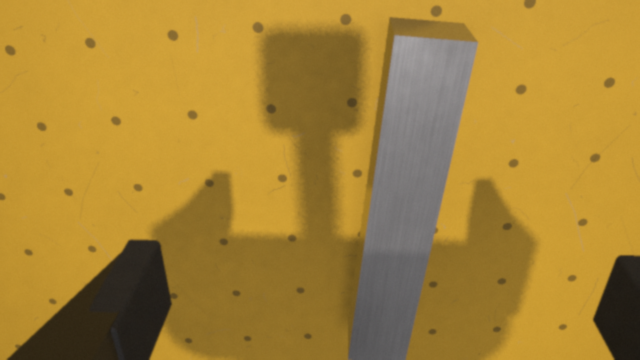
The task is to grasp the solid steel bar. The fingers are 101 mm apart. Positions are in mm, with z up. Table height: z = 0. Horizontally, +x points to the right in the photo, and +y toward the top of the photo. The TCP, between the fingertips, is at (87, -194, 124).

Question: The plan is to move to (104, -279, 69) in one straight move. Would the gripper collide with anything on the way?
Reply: No
